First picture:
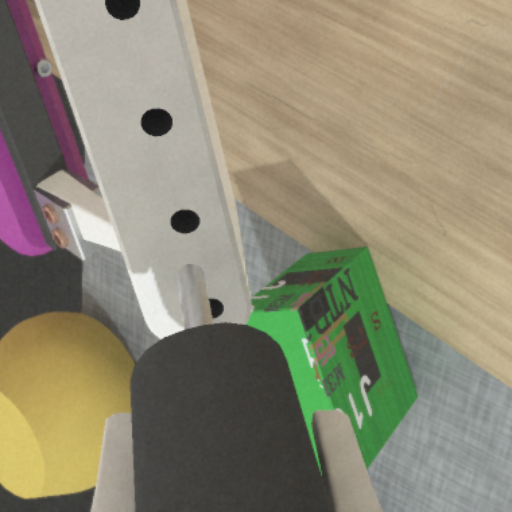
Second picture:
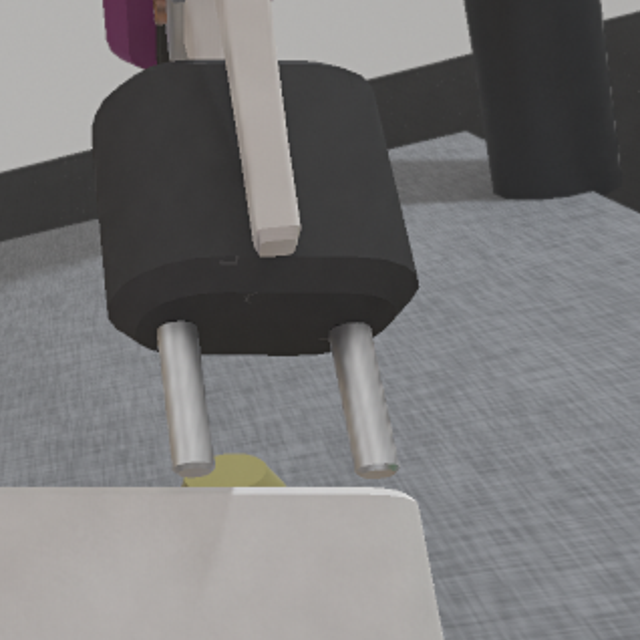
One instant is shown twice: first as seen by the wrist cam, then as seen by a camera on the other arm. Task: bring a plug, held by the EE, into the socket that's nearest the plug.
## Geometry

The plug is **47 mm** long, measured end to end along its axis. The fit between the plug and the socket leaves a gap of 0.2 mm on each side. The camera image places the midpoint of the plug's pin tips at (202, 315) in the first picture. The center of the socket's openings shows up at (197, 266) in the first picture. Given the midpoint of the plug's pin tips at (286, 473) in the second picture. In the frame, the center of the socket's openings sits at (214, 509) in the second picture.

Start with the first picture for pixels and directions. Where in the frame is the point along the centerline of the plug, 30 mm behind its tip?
(230, 474)
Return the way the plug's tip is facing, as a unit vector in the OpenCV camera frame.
[-0.09, -0.46, 0.88]
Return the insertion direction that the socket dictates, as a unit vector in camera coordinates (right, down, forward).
[-0.02, -0.47, 0.88]
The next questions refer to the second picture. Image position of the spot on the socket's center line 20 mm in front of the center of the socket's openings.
(193, 327)
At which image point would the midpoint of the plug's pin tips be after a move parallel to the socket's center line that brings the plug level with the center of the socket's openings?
(291, 507)
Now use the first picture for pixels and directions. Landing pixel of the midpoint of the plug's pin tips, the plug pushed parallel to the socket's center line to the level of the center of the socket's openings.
(201, 301)
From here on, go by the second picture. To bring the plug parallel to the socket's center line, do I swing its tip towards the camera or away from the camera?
Away
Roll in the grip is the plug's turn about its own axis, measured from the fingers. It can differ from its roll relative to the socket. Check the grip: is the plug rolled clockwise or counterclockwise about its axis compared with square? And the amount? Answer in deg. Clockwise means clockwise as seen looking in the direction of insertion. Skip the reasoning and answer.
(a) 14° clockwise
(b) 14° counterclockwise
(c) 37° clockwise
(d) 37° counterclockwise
b
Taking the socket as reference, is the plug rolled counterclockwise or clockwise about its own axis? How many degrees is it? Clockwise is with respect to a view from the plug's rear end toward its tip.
0°
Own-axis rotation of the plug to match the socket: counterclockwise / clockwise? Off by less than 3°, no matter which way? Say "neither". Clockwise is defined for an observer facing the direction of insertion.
neither
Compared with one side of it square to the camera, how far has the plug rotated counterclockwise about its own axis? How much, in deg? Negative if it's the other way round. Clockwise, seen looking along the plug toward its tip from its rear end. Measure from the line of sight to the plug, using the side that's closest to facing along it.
21
